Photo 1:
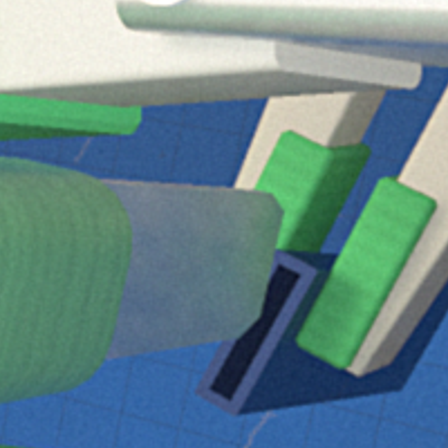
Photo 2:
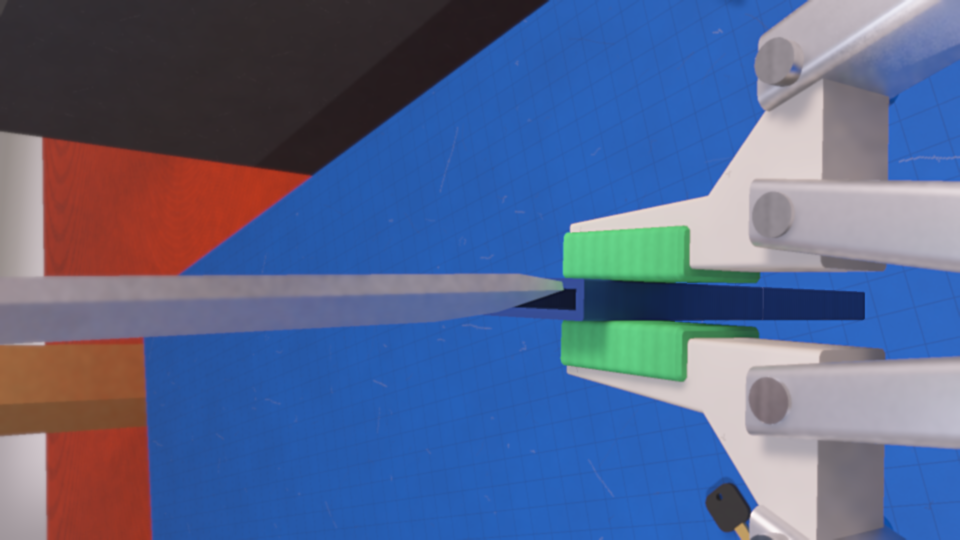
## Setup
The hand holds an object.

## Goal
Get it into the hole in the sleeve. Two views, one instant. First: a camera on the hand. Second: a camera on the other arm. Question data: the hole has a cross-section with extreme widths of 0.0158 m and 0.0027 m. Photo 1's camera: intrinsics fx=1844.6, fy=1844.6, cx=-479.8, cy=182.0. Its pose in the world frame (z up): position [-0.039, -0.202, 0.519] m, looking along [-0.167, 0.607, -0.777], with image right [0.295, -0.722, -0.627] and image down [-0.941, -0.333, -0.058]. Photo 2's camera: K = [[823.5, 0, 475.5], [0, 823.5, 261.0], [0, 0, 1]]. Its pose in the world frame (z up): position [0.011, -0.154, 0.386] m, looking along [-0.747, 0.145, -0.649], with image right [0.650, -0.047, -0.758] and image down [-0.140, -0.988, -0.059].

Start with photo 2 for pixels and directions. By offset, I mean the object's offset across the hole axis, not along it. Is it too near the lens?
Yes
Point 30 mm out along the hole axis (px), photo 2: (323, 293)
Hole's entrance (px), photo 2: (530, 297)
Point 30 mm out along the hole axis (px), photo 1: (158, 336)
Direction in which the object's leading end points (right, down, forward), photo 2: [0.77, 0.01, 0.64]
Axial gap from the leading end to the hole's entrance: 8.5 mm
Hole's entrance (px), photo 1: (254, 332)
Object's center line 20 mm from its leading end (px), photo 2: (379, 302)
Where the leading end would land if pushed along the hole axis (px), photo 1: (291, 264)
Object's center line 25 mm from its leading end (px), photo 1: (195, 266)
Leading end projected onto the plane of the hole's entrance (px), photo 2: (579, 298)
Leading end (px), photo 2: (528, 297)
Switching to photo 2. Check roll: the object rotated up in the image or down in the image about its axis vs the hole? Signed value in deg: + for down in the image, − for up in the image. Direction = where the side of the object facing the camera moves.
-15
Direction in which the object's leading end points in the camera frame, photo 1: [0.59, 0.02, 0.80]
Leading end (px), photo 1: (267, 262)
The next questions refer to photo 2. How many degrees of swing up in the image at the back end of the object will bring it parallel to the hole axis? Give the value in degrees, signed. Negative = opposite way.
2
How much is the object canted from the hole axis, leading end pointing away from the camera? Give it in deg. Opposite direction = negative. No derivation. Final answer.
-1
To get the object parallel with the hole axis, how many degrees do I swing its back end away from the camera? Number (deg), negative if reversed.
-1
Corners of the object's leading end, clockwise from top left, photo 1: (275, 209), (284, 211), (259, 316), (251, 313)
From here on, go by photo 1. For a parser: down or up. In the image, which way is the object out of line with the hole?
up
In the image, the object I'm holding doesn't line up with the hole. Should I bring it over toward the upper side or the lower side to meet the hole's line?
lower
